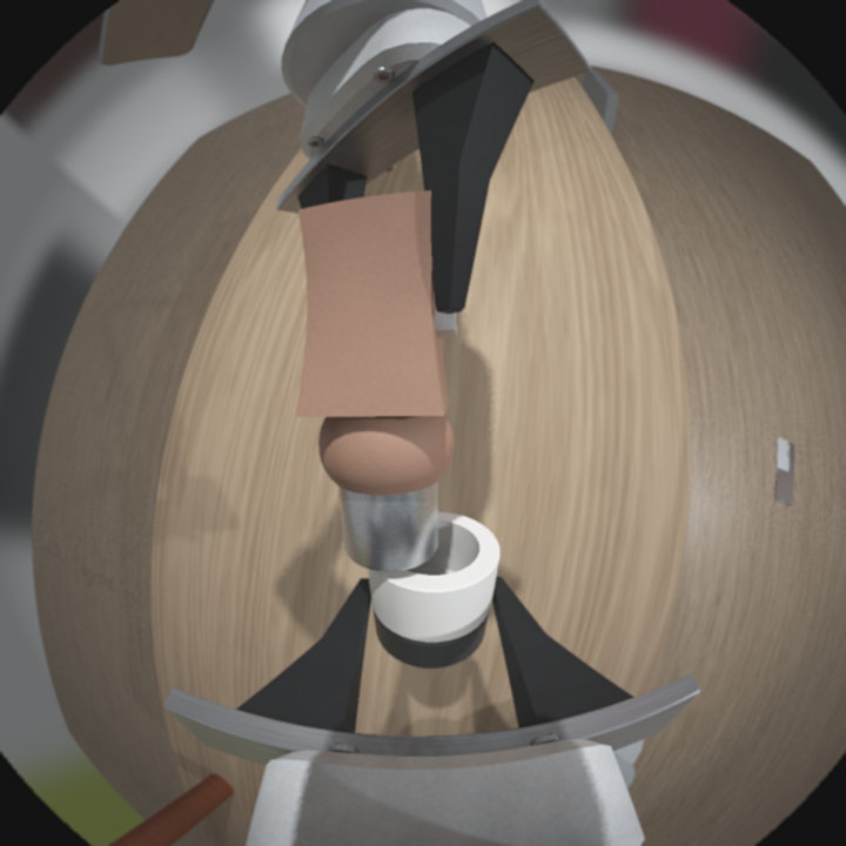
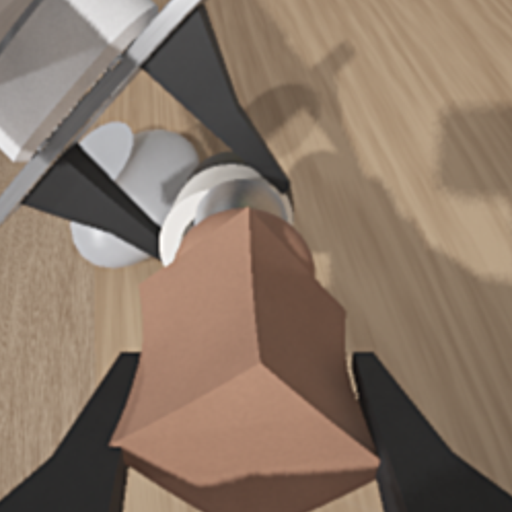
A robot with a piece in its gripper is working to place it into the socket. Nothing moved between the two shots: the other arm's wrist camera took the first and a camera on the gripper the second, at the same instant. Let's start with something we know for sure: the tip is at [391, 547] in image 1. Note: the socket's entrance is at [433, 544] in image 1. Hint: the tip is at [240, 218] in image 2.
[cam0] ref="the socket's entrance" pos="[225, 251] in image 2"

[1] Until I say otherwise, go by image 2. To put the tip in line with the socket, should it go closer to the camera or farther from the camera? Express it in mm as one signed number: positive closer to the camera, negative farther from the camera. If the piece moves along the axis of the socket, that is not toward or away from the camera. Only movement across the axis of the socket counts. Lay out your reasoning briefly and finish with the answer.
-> Image 2: tip at [240, 218], socket at [225, 251]
Image 1: tip at [391, 547], socket at [433, 544]
Let g be the gap along the axis, d the offset away from image 2's camera, and s the offset to the right in image 2
s ≈ 1.9 mm
In image 2 it looks -9.8 mm out along the axis: 0.47 g + 0.88 d - 0.01 s = -9.8
In image 1 it looks -1.2 mm out along the axis: 0.8 g + 0.34 d + 0.49 s = -1.2
Solving: g = 2.7 mm, d = -12.5 mm
Answer: -12.5

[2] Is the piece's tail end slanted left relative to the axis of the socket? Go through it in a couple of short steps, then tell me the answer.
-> Tip at [240, 218]
50 mm back along its center line: [246, 335]
If it were straight, that would be at [217, 319]
The difference has a component of 31.6 px right
At about 5.09 px/mm, that's 31.6 / 5.09 = 6.2 mm
Its tail end leans asin(6.2 / 50) = 7° that way, so its tip points left
Answer: No

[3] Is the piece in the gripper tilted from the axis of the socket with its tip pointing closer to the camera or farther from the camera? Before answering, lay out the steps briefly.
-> If it were straight, the piece would be seen about 24° from end-on
It's seen about 28° from end-on
Its tail end leans 28 - 24 = 4° farther from the camera, so its tip points closer to the camera
Answer: Closer
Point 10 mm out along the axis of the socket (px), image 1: [433, 515]
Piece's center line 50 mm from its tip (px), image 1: [383, 357]
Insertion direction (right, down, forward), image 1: [-0.01, 0.95, 0.30]
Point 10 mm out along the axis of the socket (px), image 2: [221, 268]
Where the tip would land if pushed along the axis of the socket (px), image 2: [241, 215]
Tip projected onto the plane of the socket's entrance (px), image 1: [391, 554]

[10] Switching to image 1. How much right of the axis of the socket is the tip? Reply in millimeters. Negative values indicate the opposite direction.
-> -11.7

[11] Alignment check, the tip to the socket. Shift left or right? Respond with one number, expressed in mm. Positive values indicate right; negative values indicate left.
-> 11.7
